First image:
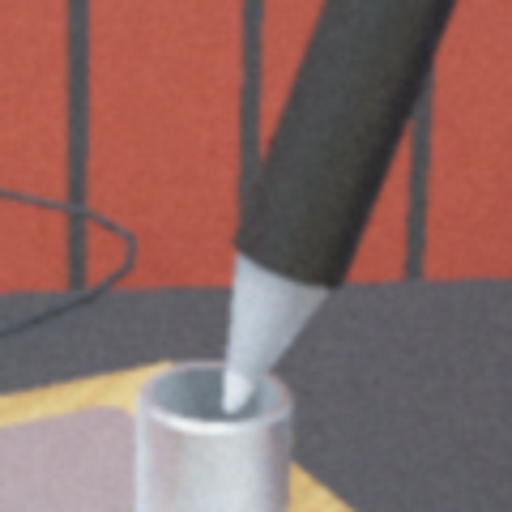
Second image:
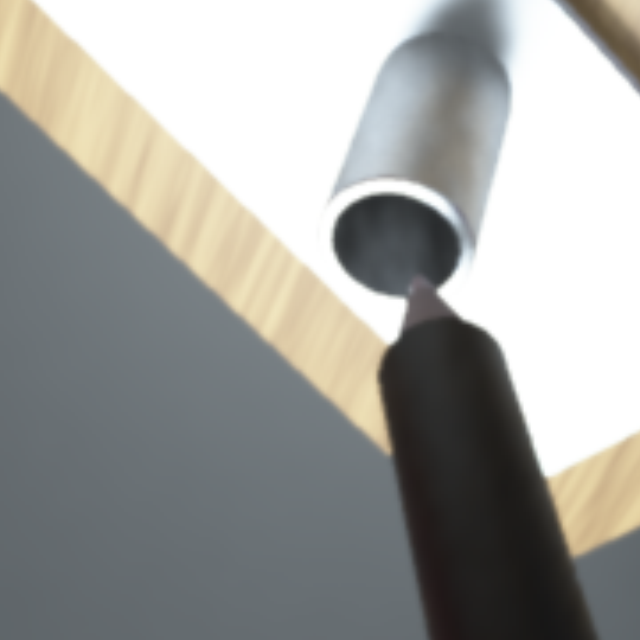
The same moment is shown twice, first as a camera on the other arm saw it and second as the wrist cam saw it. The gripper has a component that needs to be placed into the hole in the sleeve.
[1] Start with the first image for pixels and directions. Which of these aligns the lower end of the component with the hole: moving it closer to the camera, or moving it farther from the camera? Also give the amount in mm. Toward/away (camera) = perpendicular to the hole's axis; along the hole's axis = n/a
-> Farther, 4.5 mm

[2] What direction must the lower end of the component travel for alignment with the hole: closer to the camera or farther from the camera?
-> Farther

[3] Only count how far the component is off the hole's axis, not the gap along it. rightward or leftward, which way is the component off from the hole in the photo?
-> rightward

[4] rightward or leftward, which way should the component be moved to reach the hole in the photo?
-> leftward

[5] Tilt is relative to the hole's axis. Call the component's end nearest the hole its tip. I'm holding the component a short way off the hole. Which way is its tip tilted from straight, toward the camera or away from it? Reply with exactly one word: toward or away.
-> toward

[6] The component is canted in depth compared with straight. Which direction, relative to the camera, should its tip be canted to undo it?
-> Away from the camera
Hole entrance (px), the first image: (214, 393)
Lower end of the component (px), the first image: (230, 409)
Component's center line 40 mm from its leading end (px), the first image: (356, 85)
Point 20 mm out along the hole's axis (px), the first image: (218, 231)
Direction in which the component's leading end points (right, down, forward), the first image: [-0.29, 0.91, 0.29]
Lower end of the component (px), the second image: (418, 280)
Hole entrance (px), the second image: (395, 246)
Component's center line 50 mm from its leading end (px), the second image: (494, 573)
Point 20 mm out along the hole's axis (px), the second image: (358, 362)
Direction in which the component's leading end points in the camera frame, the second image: [-0.06, -0.49, 0.87]
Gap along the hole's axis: 0.4 mm
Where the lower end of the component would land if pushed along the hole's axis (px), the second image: (419, 278)
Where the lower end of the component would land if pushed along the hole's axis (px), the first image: (229, 411)

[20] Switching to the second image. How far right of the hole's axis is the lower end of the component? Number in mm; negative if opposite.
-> +3.5

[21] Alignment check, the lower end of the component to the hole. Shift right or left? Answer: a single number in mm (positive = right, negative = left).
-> -3.5
